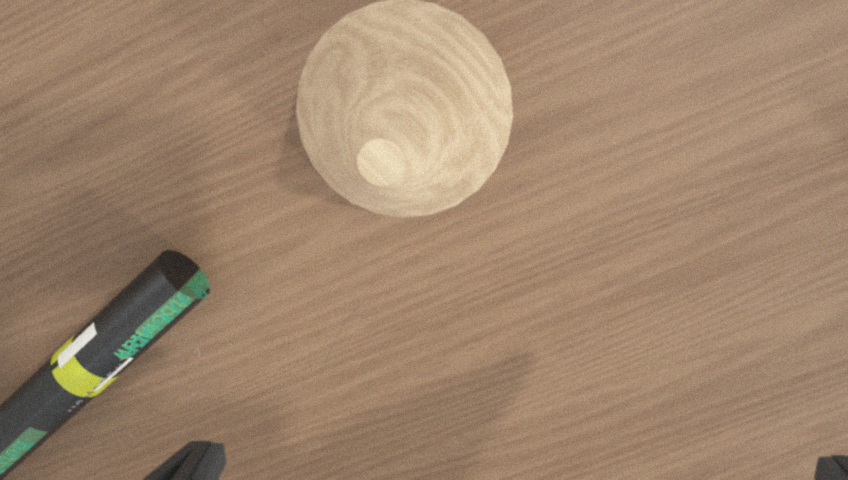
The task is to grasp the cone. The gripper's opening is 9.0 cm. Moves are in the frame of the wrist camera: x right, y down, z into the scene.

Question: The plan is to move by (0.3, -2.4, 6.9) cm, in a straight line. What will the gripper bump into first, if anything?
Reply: Nothing
